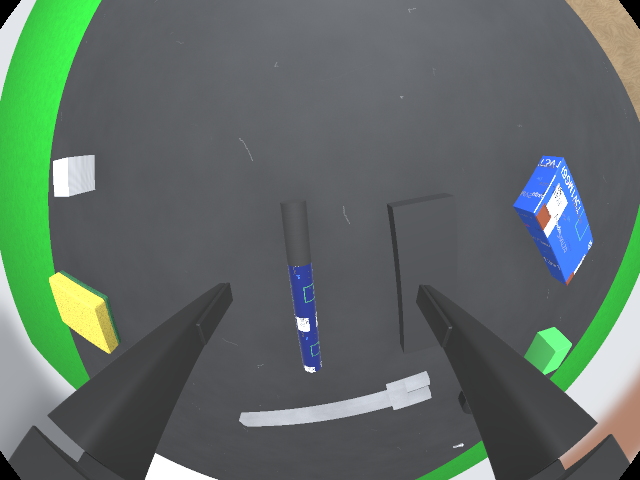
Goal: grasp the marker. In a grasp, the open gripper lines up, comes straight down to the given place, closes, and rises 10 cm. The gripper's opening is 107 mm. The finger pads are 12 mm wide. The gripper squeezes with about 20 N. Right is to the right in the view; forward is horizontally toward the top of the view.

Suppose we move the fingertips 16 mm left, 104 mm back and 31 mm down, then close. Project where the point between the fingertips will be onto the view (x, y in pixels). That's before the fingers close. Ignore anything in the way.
(305, 373)

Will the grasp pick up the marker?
No.
